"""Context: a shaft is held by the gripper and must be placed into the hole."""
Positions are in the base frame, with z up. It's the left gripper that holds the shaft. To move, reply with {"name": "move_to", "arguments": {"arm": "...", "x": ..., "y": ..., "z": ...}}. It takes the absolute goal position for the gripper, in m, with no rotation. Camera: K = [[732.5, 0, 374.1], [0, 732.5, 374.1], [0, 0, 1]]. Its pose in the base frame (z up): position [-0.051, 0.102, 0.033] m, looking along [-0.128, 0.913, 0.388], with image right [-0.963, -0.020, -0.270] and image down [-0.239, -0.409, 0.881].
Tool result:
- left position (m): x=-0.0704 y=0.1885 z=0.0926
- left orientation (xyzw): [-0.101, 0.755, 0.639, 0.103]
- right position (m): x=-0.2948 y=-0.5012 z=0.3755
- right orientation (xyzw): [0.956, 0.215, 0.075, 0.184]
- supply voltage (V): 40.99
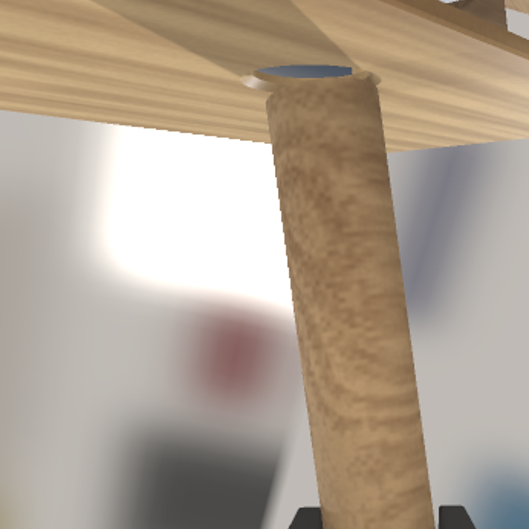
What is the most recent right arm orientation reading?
[0.956, 0.215, 0.075, 0.184]
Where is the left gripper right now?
x=-0.0704 y=0.1885 z=0.0926
